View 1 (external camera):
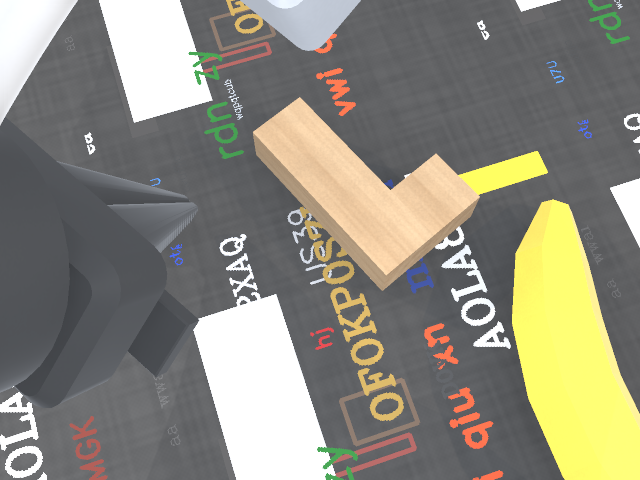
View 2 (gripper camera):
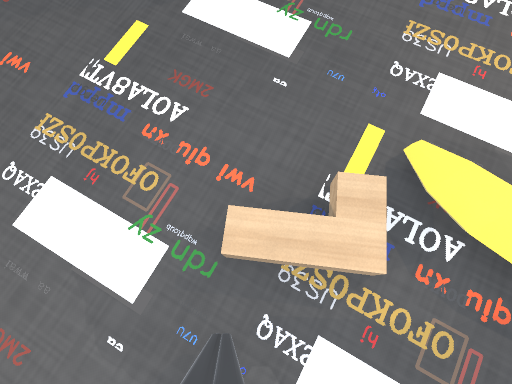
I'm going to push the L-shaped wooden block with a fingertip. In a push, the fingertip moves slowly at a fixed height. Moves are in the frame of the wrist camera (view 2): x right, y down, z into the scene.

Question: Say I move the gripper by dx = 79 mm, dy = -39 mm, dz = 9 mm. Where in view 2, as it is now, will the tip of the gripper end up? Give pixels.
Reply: (395, 243)

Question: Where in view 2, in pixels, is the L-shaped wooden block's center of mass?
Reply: (314, 231)

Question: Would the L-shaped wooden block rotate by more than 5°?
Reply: Yes.
